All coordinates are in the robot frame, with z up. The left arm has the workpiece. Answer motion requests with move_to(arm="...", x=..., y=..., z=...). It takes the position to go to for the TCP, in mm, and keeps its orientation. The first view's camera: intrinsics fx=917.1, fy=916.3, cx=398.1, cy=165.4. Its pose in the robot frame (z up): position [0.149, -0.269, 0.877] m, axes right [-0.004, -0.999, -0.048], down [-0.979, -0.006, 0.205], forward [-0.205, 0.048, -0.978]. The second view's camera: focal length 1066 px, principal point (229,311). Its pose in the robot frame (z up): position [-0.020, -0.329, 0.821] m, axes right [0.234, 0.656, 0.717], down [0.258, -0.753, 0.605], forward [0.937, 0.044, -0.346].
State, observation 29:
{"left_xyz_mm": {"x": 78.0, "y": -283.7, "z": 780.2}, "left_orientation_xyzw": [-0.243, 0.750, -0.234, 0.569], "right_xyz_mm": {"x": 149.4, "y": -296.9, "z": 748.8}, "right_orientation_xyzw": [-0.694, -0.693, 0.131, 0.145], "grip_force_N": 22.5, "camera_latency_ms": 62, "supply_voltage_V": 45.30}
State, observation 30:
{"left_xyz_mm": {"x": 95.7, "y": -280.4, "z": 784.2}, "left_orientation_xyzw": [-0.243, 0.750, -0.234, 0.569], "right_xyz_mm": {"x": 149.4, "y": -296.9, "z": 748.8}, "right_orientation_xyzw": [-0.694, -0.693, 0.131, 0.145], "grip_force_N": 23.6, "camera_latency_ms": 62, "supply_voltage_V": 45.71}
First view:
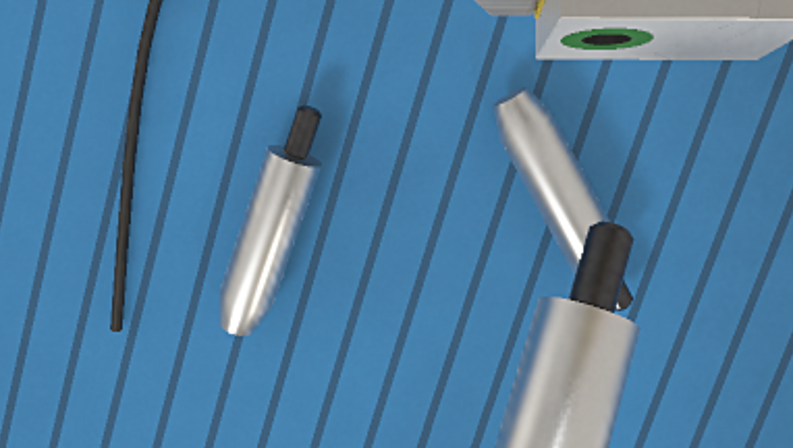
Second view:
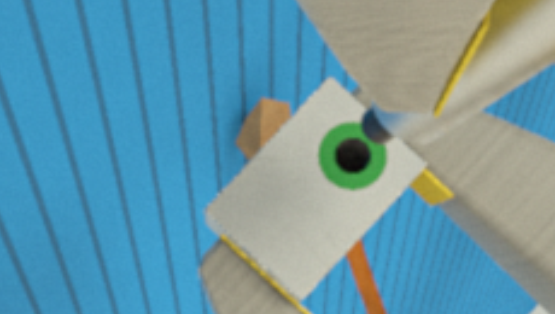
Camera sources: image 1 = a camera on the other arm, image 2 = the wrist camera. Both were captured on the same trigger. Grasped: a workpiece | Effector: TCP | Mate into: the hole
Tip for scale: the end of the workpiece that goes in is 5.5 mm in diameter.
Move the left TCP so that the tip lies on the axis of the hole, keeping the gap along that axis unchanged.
move_to(arm="left", x=95.4, y=-280.1, z=783.1)
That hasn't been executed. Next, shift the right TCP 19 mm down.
move_to(arm="right", x=149.4, y=-296.9, z=729.8)
